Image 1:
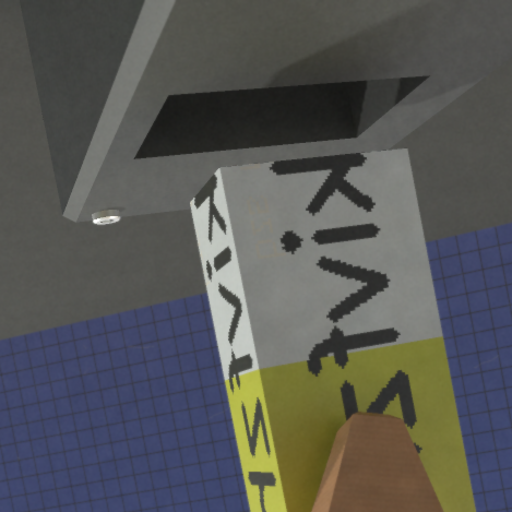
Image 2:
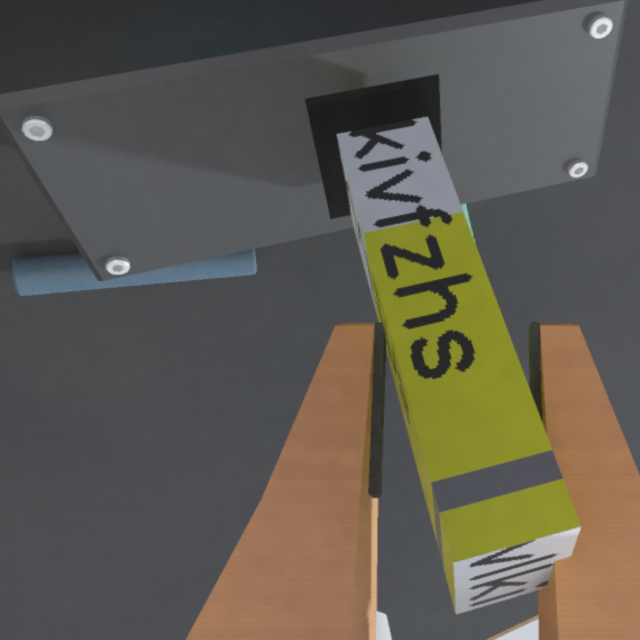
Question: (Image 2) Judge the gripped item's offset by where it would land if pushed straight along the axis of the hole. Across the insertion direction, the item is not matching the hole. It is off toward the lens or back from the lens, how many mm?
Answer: Toward the lens, 1.1 mm.
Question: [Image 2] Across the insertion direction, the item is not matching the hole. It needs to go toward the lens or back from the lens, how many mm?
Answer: Back from the lens, 1.1 mm.
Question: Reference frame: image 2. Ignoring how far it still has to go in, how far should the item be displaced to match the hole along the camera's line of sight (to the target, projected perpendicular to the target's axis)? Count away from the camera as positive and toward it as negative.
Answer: +1.1 mm
